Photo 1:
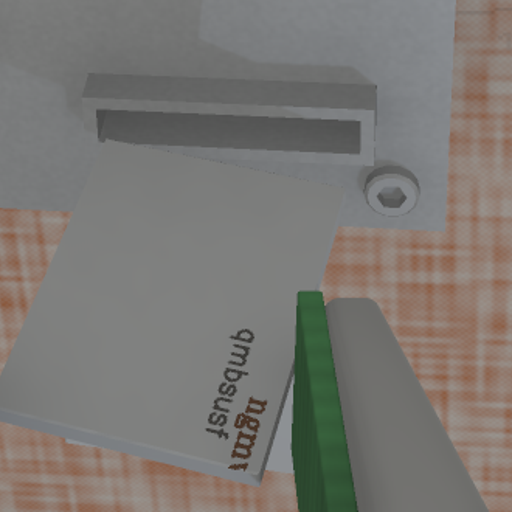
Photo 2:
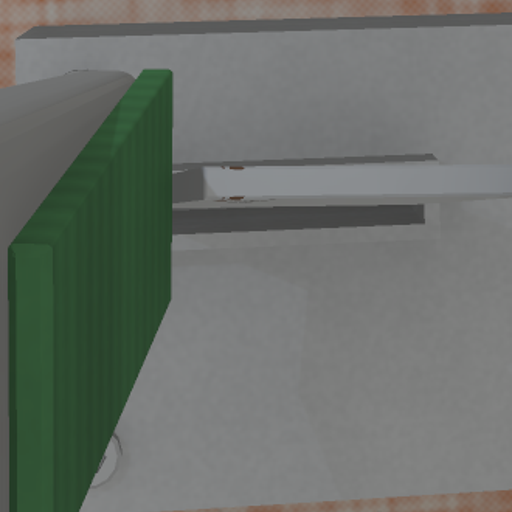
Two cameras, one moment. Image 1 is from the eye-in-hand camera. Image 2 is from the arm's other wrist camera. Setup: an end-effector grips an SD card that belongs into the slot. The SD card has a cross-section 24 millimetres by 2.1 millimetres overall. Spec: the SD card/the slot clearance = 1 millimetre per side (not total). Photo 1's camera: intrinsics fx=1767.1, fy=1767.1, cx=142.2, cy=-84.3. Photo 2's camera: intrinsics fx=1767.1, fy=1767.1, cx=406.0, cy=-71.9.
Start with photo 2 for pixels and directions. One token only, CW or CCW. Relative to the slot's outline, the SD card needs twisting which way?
CCW

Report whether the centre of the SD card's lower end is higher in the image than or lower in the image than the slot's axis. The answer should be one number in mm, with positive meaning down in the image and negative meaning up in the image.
-2

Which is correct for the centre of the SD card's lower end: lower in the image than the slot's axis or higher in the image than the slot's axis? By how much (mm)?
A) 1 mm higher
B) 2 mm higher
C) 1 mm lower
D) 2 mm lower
B

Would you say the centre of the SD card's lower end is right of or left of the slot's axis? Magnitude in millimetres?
0 mm

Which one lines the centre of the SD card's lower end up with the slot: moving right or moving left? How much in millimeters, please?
0 mm

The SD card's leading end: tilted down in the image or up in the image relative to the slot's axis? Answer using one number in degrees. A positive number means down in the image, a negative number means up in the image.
10

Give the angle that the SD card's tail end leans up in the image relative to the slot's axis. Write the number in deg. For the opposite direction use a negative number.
10

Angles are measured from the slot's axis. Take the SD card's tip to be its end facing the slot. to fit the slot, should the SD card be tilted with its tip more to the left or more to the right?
right

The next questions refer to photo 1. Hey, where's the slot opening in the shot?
(227, 131)

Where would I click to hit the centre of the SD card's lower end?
(224, 168)

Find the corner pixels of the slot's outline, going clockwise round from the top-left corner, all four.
(95, 109), (360, 120), (360, 154), (98, 142)

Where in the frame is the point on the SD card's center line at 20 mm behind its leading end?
(163, 332)

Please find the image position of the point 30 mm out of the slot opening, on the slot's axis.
(192, 348)

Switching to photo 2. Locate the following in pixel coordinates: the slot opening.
(273, 206)

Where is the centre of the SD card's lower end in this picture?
(274, 193)

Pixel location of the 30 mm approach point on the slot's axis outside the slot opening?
(294, 276)

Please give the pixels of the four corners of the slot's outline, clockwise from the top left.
(118, 188), (423, 176), (424, 223), (119, 237)

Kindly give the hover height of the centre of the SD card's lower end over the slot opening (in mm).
4

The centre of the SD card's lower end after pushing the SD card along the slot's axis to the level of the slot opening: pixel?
(272, 187)

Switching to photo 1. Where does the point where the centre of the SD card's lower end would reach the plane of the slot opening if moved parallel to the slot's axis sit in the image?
(228, 145)
